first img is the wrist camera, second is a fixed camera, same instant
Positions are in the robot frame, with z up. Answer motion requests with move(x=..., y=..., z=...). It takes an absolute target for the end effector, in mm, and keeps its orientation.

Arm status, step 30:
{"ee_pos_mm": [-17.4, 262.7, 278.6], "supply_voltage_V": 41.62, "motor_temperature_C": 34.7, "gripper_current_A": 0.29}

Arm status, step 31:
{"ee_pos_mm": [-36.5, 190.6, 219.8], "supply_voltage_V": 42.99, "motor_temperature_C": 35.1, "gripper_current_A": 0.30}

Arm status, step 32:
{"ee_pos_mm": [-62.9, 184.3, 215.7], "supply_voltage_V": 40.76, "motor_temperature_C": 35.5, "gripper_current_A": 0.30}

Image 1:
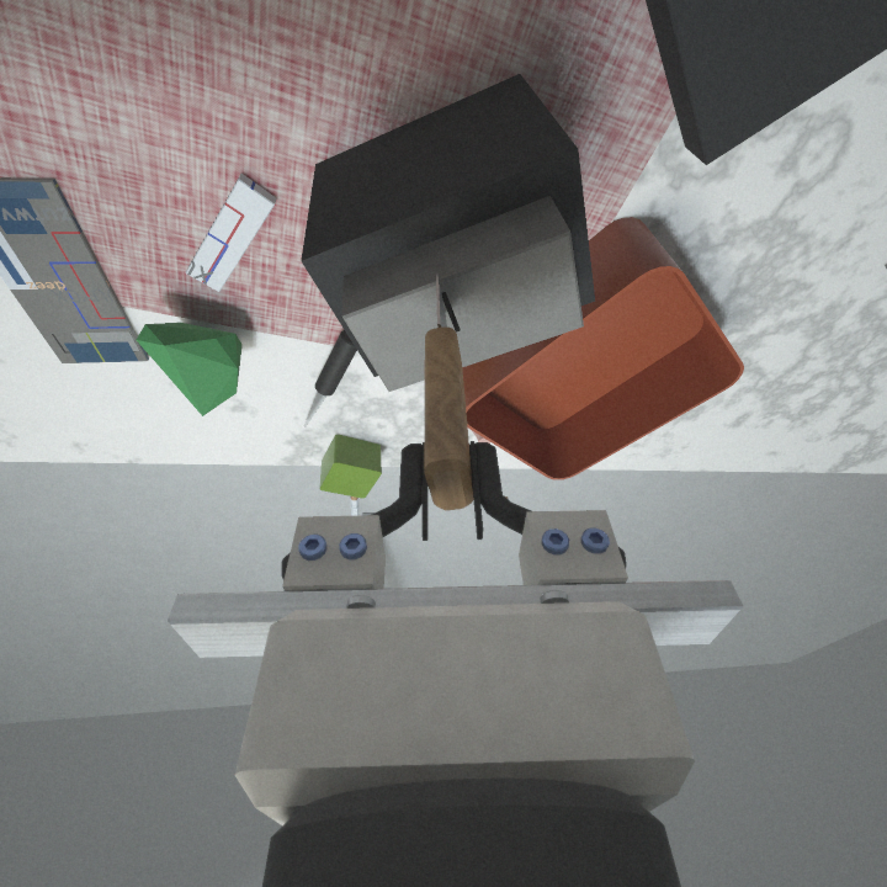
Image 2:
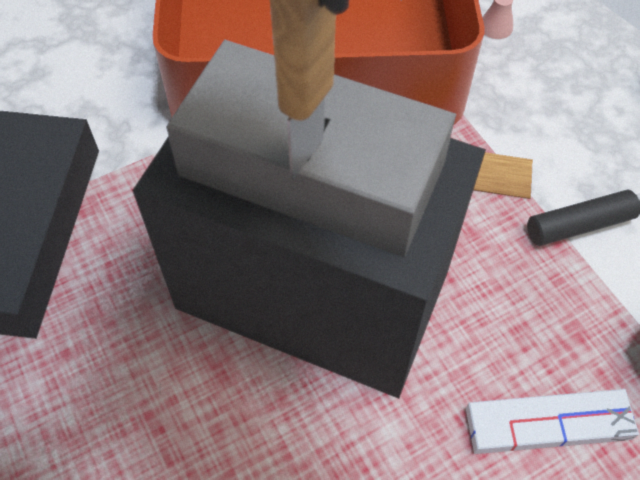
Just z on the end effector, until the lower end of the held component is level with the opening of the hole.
move(x=-62.9, y=184.3, z=214.6)
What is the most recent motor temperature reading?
35.5 C
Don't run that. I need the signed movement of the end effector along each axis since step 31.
[-26.4, -6.3, -4.1]
